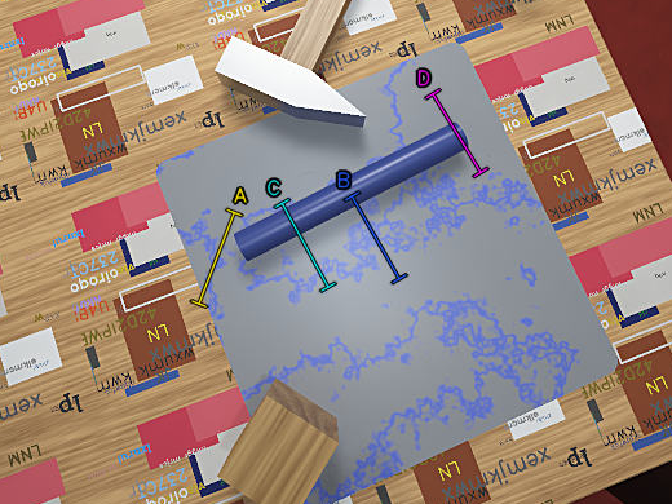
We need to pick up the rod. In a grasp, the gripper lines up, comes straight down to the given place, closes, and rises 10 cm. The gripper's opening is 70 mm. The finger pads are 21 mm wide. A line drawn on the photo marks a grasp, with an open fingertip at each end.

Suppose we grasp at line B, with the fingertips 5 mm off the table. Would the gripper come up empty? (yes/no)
yes
